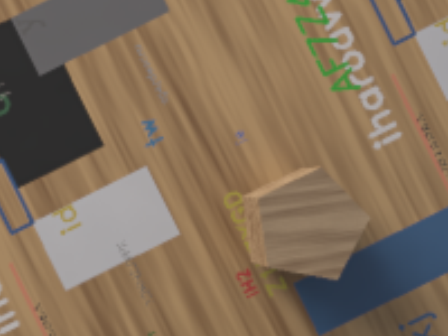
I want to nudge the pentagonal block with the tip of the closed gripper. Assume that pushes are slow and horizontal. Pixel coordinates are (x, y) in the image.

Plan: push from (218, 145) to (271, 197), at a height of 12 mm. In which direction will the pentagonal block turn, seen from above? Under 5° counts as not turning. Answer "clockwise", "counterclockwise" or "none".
none
